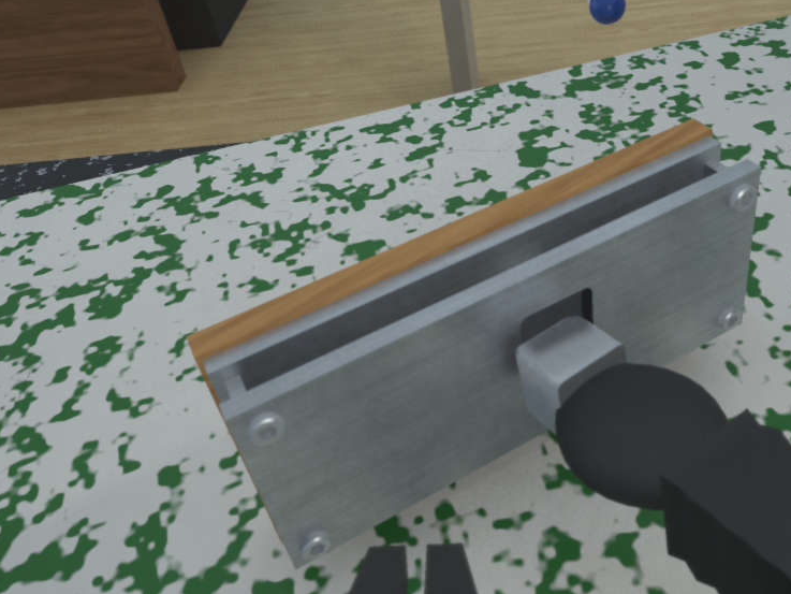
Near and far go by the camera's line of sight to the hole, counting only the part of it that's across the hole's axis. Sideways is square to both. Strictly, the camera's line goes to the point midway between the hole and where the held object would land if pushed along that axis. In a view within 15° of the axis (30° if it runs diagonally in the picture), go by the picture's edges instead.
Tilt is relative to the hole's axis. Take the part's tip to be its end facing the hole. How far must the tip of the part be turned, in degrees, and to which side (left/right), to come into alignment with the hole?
9 degrees, right
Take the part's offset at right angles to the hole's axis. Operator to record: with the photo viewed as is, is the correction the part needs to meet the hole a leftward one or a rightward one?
Rightward
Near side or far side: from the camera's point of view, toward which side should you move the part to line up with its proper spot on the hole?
Near side
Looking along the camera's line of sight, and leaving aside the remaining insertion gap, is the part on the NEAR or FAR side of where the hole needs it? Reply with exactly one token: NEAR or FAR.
FAR
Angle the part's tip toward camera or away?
toward
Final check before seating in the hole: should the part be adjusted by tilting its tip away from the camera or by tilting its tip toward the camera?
It should be adjusted by tilting its tip 4° toward the camera.
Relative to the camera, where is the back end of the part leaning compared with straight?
Toward the camera
